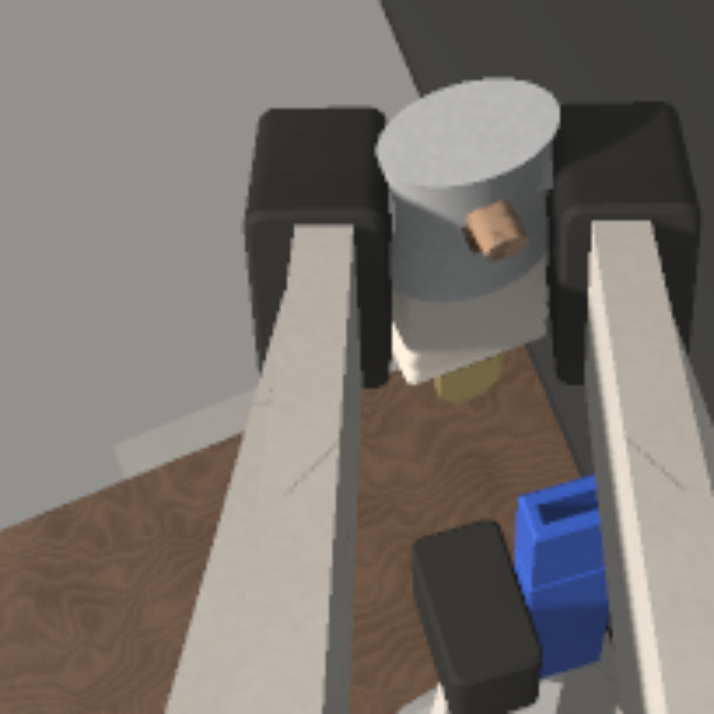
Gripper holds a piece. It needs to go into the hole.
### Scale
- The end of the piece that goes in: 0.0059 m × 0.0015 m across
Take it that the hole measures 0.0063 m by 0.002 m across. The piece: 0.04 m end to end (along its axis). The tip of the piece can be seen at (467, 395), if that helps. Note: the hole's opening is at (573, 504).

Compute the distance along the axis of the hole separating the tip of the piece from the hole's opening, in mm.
12 mm
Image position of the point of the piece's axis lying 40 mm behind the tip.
(469, 132)
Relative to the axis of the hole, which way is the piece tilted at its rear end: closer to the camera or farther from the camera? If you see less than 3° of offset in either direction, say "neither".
neither
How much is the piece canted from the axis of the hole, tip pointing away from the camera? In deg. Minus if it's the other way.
0
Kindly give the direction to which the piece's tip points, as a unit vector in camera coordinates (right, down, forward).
[0.01, 0.53, 0.85]
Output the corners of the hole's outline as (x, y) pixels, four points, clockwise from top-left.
(538, 504), (601, 486), (608, 504), (545, 522)
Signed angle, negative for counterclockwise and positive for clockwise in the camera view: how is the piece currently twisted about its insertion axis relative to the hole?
-6°
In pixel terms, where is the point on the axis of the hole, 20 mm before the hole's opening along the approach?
(585, 407)
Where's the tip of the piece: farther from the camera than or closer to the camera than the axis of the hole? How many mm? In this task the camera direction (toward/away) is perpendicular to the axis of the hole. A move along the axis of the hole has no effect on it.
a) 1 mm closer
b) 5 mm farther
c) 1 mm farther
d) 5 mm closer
b
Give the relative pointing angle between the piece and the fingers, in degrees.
69°
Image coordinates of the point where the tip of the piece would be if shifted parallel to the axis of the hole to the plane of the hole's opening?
(467, 452)
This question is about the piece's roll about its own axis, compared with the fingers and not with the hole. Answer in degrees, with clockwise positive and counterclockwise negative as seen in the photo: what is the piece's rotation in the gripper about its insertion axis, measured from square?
-22°
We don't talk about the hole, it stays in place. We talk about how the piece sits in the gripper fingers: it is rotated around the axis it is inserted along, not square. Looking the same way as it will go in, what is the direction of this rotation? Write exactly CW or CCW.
CCW
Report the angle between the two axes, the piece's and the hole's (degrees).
0°
